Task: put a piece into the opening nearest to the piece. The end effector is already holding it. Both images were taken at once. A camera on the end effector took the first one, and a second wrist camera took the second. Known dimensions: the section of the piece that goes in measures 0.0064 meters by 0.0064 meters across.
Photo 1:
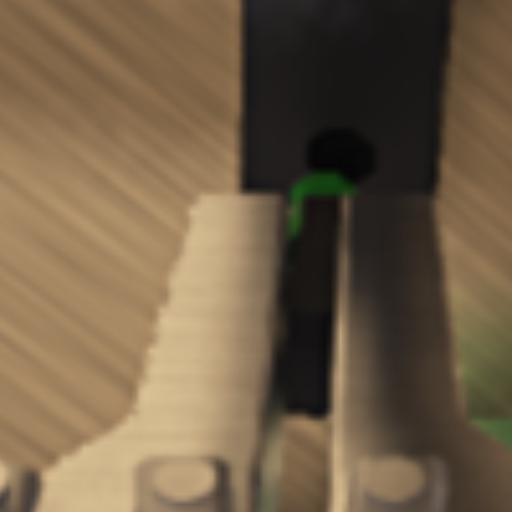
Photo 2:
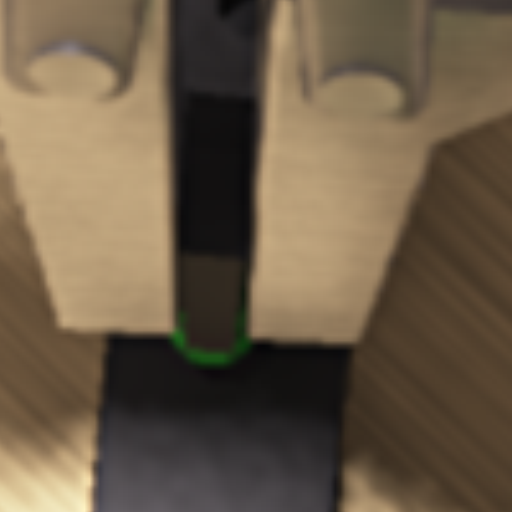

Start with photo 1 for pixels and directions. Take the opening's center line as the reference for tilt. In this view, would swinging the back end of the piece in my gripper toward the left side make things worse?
No

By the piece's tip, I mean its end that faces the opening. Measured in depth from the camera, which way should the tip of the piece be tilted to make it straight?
Toward the camera

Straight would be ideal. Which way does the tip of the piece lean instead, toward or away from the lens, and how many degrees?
Away from the lens, 4°

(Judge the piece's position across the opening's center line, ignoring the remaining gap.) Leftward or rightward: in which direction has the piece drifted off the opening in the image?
Leftward

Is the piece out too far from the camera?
Yes

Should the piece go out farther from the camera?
No

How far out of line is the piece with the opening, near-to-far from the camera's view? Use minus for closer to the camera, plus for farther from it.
+1 mm
